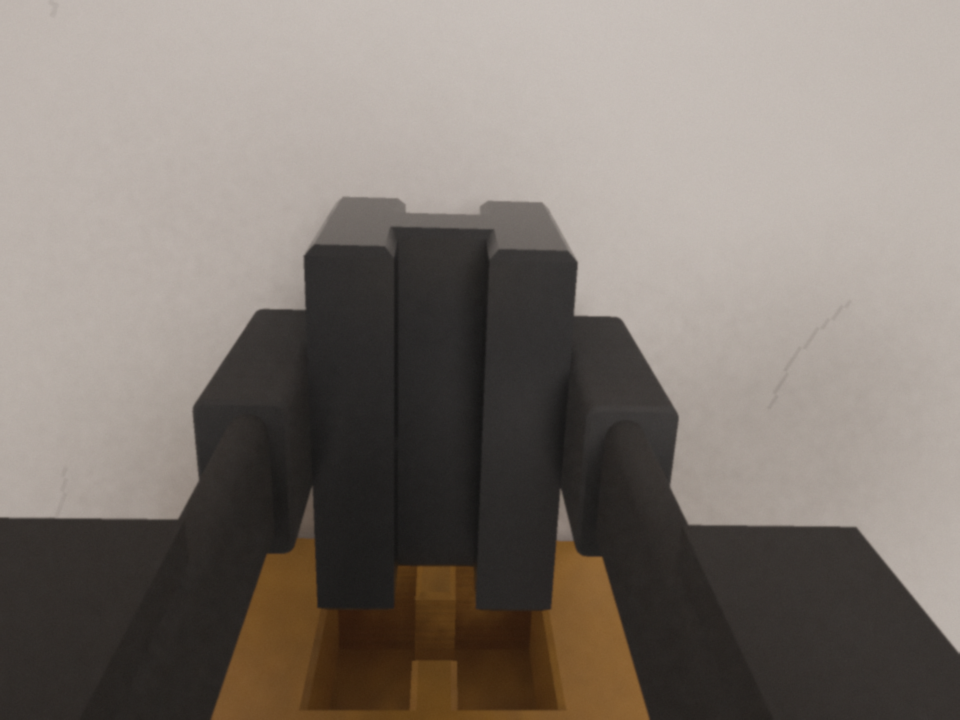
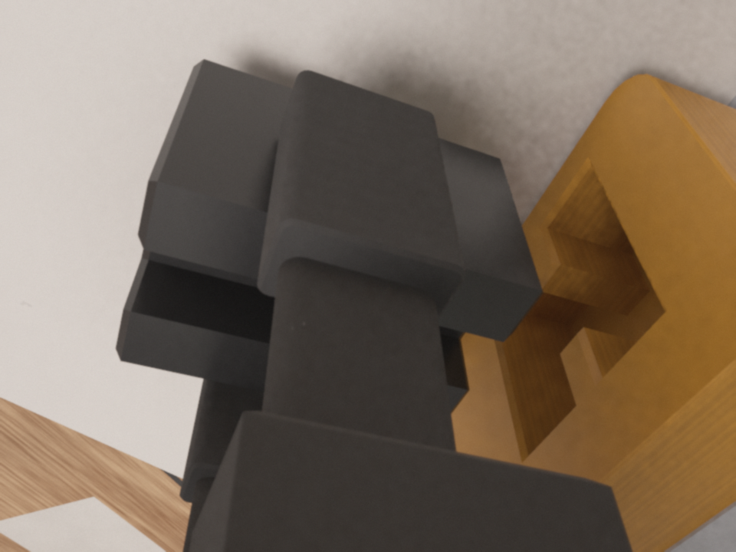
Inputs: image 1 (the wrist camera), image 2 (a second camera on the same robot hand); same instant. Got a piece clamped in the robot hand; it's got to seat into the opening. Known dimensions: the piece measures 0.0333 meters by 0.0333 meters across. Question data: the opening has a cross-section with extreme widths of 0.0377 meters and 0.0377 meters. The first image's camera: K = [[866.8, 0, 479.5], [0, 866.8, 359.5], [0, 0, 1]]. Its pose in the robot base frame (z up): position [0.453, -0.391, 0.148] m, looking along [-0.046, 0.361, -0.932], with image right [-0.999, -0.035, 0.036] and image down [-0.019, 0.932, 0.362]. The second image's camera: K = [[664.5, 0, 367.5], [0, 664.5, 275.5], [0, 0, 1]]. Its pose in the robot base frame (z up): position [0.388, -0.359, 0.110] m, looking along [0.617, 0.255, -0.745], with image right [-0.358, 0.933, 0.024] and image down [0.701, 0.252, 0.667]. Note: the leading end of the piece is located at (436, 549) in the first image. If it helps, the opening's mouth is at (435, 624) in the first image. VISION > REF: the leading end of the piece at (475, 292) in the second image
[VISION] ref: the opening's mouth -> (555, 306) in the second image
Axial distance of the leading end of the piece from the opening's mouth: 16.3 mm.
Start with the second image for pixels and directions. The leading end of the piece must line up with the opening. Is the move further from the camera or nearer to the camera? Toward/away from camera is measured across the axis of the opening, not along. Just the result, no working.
Further
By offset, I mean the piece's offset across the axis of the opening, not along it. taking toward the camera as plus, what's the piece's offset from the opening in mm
+1.6 mm
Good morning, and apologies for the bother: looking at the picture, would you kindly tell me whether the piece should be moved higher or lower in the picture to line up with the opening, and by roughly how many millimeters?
Higher, by 1.4 mm
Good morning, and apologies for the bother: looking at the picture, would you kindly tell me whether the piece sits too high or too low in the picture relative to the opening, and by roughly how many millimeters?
Too low, by 1.4 mm
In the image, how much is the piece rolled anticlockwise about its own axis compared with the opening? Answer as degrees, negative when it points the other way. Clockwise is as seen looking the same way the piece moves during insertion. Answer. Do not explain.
0.0
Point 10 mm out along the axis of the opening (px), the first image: (436, 574)
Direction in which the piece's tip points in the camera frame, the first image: [-0.03, 0.93, 0.36]
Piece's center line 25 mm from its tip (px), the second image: (335, 254)
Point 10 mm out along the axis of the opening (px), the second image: (506, 292)
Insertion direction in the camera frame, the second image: [0.93, 0.25, 0.26]
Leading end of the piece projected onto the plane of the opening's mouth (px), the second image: (558, 315)
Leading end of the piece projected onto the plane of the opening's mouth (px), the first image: (434, 632)
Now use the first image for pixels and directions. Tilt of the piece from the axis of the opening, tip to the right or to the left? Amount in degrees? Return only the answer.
0.0°
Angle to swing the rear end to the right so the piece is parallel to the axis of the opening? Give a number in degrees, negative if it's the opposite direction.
0.0
